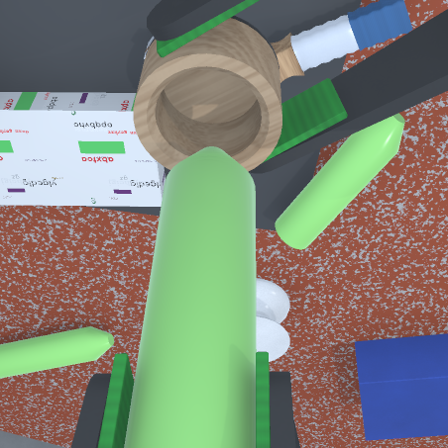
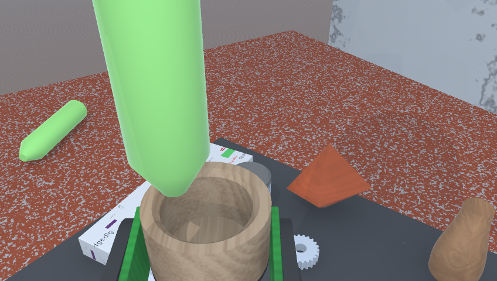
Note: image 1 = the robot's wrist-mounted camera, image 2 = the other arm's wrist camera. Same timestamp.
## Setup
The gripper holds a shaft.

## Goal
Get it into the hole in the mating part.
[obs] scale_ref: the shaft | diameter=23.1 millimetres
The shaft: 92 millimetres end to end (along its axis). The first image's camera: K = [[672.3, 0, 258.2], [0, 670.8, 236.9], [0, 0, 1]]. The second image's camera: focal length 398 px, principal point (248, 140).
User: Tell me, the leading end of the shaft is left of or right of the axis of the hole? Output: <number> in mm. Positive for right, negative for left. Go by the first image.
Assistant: +1.9
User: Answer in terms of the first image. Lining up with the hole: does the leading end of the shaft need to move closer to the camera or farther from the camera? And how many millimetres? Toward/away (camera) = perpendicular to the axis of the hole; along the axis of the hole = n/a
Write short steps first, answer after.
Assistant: The first image: tip at (212, 158), hole at (208, 121)
The second image: tip at (174, 188), hole at (206, 201)
Let g be the gap along the axis, d the offset away from the first image's camera, and s the offset to the right in the first image
s ≈ 1.9 mm
In the first image it looks 9.6 mm out along the axis: 0.55 g + 0.83 d - 0.01 s = 9.6
In the second image it looks -9.2 mm across the axis (right is positive): -0.73 d - 0.68 s = -9.2
Solving: g = 1.1 mm, d = 10.8 mm
Answer: Closer, 10.8 mm
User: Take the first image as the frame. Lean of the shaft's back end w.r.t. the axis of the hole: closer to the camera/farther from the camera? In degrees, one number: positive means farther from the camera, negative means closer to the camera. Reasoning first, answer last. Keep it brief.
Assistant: If it were straight, the shaft would be seen about 37° from end-on
It's seen about 37° from end-on
Its back end leans 37 - 37 = 0°
Answer: 0
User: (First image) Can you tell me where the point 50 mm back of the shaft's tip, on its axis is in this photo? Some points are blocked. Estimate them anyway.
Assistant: (202, 298)
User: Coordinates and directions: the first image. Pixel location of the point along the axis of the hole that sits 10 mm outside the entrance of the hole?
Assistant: (206, 144)
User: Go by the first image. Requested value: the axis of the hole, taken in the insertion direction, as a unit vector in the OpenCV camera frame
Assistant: [-0.01, -0.68, 0.73]
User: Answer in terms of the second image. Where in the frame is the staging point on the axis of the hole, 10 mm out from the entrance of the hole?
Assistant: (204, 175)
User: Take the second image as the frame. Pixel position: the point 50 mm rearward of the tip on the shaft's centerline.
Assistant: (151, 25)
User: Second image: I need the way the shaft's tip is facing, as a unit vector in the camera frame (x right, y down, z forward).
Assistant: [0.00, 0.82, 0.57]
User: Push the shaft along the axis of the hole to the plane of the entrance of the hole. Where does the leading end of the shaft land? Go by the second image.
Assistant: (174, 191)
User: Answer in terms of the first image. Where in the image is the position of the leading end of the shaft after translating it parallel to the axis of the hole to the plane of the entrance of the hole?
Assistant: (212, 156)
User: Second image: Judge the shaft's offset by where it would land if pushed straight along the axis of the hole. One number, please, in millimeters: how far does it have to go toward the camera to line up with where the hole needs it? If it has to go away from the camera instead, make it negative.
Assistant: +6.4 mm
